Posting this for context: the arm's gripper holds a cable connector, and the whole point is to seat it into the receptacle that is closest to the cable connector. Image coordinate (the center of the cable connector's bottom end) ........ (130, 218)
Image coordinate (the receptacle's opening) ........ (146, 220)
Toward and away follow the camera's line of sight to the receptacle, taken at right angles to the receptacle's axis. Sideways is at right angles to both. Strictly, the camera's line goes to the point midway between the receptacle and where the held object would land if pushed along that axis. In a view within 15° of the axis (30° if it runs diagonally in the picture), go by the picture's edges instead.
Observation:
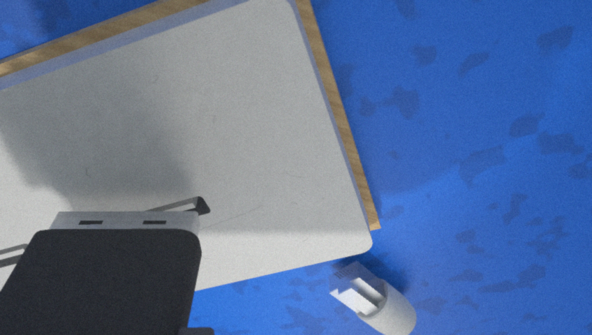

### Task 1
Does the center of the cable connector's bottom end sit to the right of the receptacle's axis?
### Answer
No
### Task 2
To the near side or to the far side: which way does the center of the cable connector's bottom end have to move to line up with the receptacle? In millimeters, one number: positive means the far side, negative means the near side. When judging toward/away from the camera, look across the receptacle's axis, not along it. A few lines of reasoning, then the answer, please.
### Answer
Leading end at (130, 218), receptacle at (146, 220)
Gap along the axis ≈ 4.3 mm
Pushed straight in, it lands at (135, 206)
Its miss has a component of 9.7 px to the near side
Scale that way ≈ 2.74 px/mm
Offset = 9.7 / 2.74 = 3.5 mm
So: 3.5
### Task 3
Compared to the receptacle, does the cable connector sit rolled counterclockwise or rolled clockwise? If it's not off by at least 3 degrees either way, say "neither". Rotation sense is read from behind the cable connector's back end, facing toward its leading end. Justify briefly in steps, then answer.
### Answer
Across its leading end, its midline runs from (61, 218) to (199, 218)
Matched to the receptacle, that would run from (72, 233) to (192, 202)
So it's rolled about 19° clockwise
So: Clockwise
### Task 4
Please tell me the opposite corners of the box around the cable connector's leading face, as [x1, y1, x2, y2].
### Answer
[57, 210, 200, 226]
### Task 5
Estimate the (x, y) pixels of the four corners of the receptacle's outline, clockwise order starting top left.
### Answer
(83, 227), (201, 195), (212, 212), (96, 242)
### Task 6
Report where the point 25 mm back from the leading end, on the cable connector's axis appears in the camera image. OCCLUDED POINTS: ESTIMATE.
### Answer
(94, 310)
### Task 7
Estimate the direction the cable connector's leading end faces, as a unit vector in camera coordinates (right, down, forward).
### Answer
[-0.01, -0.64, 0.77]
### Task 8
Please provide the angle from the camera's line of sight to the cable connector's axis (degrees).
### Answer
50 degrees
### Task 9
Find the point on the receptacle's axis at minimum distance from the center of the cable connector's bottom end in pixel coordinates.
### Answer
(142, 232)
